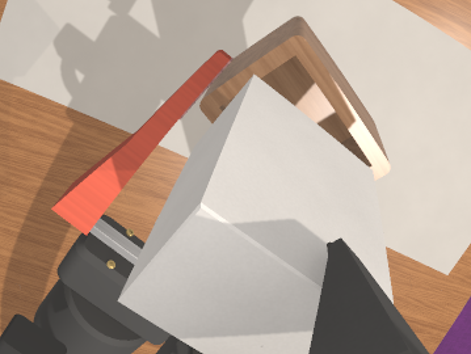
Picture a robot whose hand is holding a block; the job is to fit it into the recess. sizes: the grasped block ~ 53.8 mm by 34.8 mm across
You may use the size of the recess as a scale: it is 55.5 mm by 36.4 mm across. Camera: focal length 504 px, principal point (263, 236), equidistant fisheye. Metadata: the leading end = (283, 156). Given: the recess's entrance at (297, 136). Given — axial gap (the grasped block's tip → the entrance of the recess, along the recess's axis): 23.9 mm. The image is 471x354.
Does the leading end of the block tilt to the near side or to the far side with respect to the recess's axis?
Near side
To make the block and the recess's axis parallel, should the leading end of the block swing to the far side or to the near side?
Far side
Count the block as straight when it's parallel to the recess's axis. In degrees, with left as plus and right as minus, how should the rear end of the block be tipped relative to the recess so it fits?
-2°
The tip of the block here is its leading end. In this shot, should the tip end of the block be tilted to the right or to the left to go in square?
It should be tilted to the left.
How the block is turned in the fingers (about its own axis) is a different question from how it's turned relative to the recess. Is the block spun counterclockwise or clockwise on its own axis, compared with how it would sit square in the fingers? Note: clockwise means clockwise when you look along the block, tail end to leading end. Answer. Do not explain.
Counterclockwise
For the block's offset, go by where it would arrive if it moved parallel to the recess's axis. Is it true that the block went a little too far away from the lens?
No
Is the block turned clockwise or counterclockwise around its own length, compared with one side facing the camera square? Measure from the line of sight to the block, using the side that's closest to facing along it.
Clockwise
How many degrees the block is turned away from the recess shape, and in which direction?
15° counterclockwise
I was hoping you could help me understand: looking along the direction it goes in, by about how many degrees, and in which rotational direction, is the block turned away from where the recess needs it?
15° counterclockwise
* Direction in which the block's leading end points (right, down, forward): [0.10, -0.57, 0.81]
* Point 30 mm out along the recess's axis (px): (297, 169)
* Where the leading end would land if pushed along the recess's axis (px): (285, 131)
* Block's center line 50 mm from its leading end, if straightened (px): (278, 234)
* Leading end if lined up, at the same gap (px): (297, 161)
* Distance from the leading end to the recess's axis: 5.1 mm
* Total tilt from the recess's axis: 3°
